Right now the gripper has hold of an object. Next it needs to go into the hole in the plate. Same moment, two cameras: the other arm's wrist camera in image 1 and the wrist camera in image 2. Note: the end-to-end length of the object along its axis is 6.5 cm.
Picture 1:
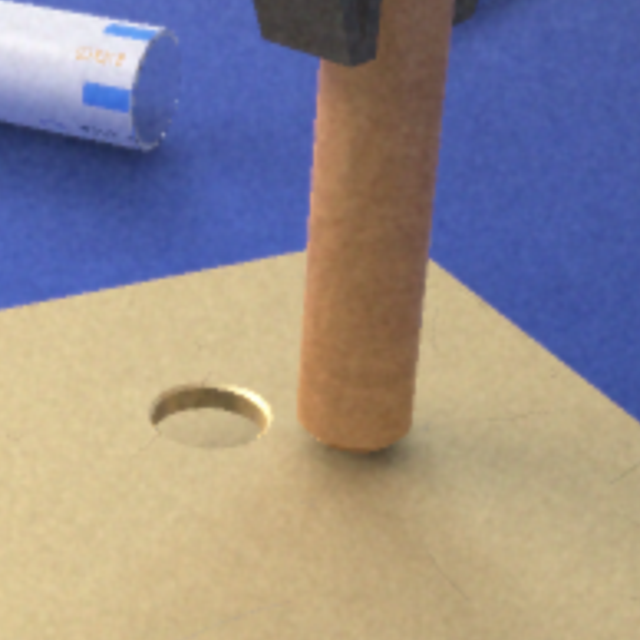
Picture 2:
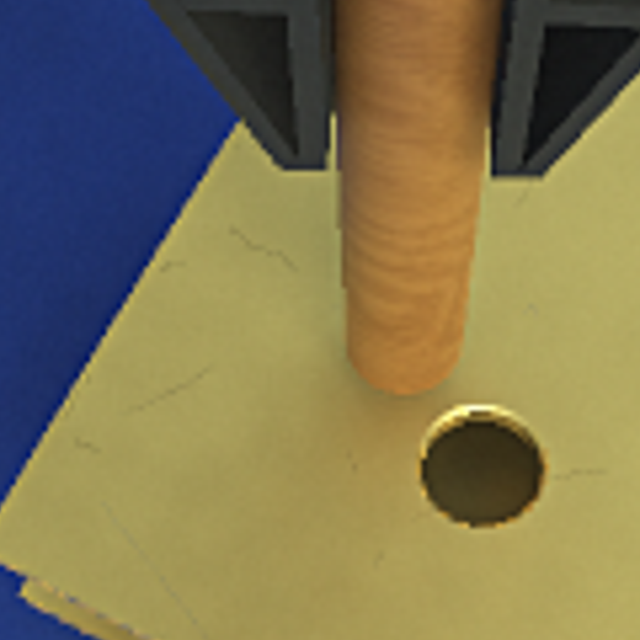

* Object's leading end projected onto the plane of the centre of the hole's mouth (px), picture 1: [352, 430]
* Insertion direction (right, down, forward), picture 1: [0.01, 0.90, 0.43]
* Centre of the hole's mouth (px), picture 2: [482, 465]
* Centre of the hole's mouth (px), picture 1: [209, 414]

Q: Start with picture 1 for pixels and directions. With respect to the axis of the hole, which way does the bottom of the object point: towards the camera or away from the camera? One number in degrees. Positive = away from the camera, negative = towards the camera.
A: 0.0
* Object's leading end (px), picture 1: [352, 429]
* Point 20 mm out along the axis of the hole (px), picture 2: [499, 384]

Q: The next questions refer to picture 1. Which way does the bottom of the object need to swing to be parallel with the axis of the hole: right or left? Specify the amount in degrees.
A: Right, 0.2°

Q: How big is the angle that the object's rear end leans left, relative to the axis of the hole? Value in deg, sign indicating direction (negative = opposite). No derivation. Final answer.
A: -0.2
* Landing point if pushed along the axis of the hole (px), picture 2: [403, 348]
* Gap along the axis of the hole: 0 mm

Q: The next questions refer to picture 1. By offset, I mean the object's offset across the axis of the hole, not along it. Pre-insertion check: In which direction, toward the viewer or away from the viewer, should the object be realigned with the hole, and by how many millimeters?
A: Away from the viewer, 1 mm

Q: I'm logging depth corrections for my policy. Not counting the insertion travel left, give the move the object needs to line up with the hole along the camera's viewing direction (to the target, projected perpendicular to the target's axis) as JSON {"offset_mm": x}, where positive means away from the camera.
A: {"offset_mm": 1}

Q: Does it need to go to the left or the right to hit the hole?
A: left
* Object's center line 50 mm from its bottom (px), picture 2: [414, 47]
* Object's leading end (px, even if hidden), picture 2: [403, 347]
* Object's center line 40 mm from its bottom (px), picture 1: [382, 75]
